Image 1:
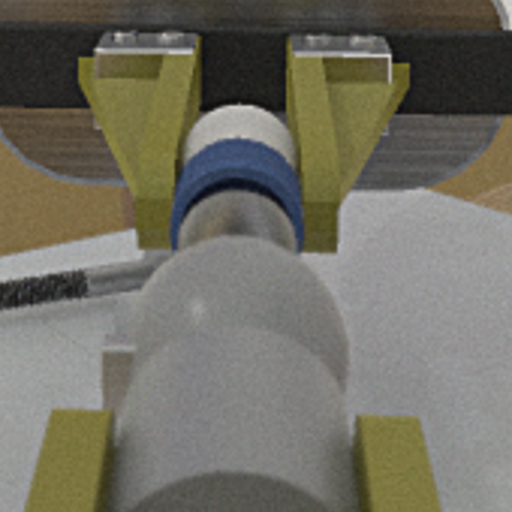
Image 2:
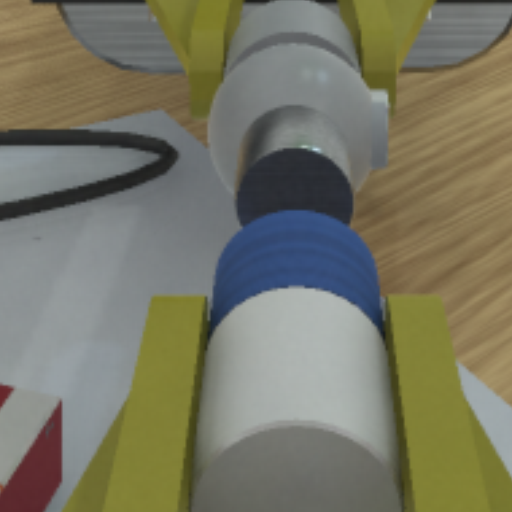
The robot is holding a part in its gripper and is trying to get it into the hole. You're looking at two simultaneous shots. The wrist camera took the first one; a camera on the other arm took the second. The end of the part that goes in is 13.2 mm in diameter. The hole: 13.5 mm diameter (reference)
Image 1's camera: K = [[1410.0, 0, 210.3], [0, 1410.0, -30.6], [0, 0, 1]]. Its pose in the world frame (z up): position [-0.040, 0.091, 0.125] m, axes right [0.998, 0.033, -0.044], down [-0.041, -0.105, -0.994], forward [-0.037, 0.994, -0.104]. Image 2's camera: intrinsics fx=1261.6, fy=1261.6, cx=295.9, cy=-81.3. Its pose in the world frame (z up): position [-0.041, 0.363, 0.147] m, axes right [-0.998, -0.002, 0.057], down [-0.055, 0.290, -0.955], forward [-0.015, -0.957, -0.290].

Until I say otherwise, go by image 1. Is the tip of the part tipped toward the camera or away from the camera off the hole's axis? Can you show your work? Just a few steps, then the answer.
If it were straight, the part would be seen about 19° from end-on
It's seen about 25° from end-on
Its back end leans 25 - 19 = 6° away from the camera, so its tip points toward the camera
=> toward
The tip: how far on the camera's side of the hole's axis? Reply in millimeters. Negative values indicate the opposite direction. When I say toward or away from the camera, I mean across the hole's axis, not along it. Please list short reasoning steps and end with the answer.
Image 1: tip at (237, 243), hole at (236, 232)
Image 2: tip at (294, 204), hole at (296, 284)
Let g be the gap along the axis, d the offset away from image 1's camera, and s the offset to the right in image 1
s ≈ 0.1 mm
In image 1 it looks 1.3 mm out along the axis: 0.32 g + 0.95 d = 1.3
In image 2 it looks 8.2 mm out along the axis: 0.52 g - 0.86 d - 0.02 s = 8.2
Solving: g = 11.6 mm, d = -2.5 mm
=> +2.5
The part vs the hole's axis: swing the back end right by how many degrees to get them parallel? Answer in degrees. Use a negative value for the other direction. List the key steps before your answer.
Tip at (237, 243)
30 mm back along its center line: (235, 386)
If it were straight, that would be at (232, 354)
The difference has a component of 3.7 px right
At about 11.08 px/mm, that's 3.7 / 11.08 = 0.3 mm
Its back end leans asin(0.3 / 30) = 1° that way, so its tip points left
=> -1
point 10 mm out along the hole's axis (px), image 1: (235, 260)
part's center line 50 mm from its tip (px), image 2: (292, 74)
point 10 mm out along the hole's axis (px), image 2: (296, 233)
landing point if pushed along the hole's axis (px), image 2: (294, 260)
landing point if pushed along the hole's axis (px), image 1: (238, 211)
